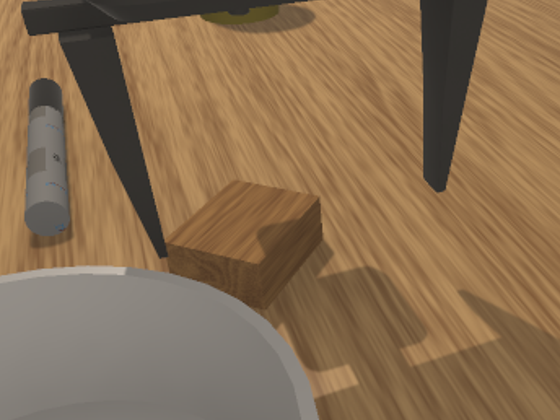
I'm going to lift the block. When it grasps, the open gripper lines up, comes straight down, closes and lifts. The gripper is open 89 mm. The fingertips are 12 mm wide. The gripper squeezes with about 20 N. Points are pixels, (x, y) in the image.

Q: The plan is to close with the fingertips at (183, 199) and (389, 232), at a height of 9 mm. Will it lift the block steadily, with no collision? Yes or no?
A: Yes
